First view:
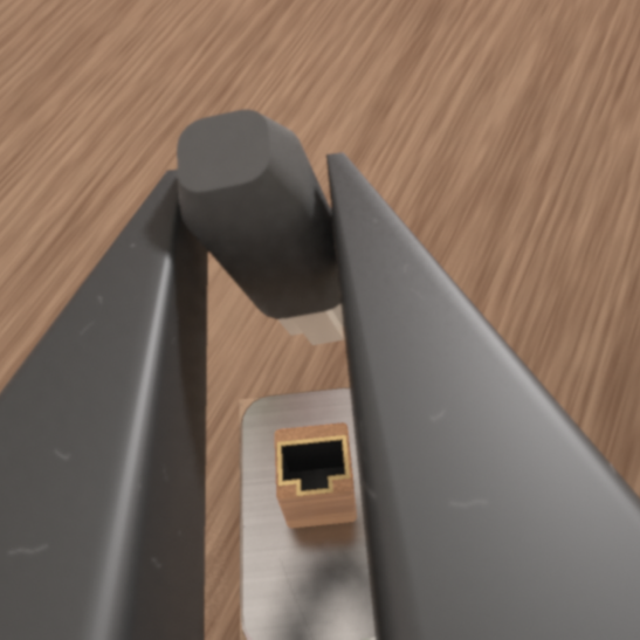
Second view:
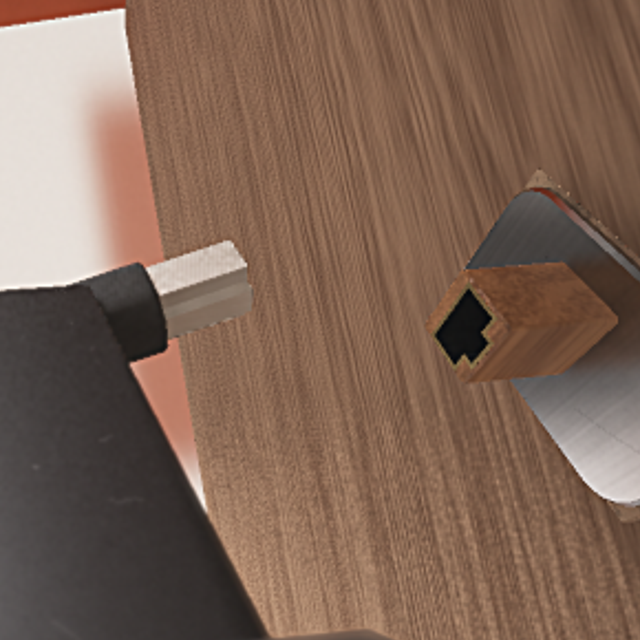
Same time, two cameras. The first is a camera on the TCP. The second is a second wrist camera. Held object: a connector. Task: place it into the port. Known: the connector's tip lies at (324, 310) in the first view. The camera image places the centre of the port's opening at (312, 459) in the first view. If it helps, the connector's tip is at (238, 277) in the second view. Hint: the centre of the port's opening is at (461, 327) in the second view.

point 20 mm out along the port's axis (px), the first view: (303, 417)
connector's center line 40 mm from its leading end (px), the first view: (247, 187)
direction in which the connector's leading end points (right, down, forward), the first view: [0.20, 0.45, 0.87]
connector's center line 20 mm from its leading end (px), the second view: (125, 315)
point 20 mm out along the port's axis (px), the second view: (345, 338)
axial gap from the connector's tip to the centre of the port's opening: 36.2 mm
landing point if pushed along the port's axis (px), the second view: (445, 260)
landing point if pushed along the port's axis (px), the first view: (337, 405)

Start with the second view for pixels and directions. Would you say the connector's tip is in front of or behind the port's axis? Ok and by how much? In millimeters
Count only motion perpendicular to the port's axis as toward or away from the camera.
behind, 2.8 mm

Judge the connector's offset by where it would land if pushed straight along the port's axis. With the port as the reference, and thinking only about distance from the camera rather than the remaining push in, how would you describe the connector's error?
Further from the camera than the target

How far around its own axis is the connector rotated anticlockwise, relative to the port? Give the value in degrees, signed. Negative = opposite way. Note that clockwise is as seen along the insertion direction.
0

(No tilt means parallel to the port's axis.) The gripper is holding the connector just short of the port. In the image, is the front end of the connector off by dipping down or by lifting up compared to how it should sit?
up

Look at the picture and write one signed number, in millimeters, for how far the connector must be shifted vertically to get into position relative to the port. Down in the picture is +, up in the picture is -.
+11.5 mm

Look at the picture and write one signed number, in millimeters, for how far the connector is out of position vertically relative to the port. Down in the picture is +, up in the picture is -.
-11.5 mm
